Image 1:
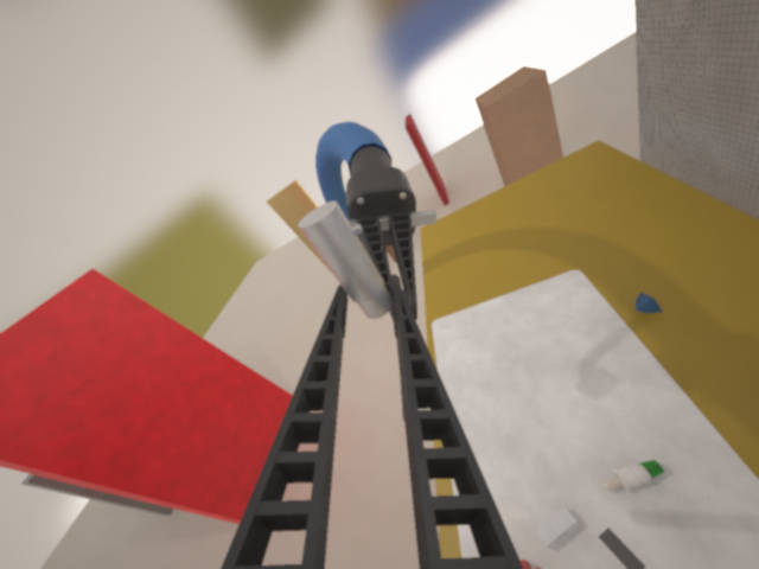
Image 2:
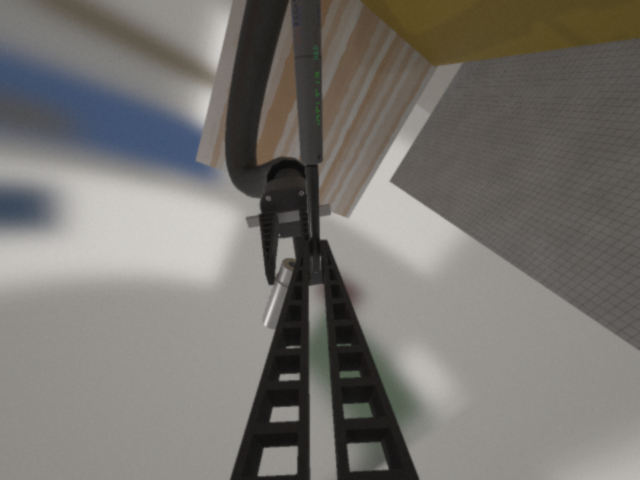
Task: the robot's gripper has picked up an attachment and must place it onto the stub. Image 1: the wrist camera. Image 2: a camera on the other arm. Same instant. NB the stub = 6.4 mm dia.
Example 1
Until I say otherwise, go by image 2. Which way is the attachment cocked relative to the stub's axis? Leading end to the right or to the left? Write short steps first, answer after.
Leading end at x=293, y=264
50 mm back along its center line: x=275, y=314
If it were straight, that would be at x=298, y=314
The difference has a component of 22.8 px to the left
At about 1.28 px/mm, that's 22.8 / 1.28 = 17.8 mm
Its rear end leans asin(17.8 / 50) = 21° that way, so its leading end points to the right
Final answer: right
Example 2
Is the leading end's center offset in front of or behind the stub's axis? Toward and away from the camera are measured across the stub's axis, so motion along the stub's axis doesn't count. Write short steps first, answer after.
Leading end at x=293, y=264, stub at x=315, y=271
Gap along the axis ≈ 3.6 mm
Pushed straight on, it lands at x=292, y=260
Its miss has a component of 12.7 px away from the viewer
Scale that way ≈ 0.92 px/mm
Offset = 12.7 / 0.92 = 13.8 mm
Final answer: behind
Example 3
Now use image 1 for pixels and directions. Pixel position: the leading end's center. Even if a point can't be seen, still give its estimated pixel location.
x=379, y=307
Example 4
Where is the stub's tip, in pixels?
x=404, y=293
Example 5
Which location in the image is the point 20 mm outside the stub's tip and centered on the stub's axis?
x=403, y=263
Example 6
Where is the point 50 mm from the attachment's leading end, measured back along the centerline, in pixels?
x=325, y=226
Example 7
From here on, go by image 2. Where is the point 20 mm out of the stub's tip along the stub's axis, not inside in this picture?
x=316, y=294
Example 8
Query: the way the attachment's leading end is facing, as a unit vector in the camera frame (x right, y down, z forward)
[0.33, -0.83, -0.44]
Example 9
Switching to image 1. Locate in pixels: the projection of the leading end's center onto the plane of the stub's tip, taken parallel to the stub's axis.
x=379, y=312
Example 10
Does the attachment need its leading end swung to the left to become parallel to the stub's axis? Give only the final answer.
yes
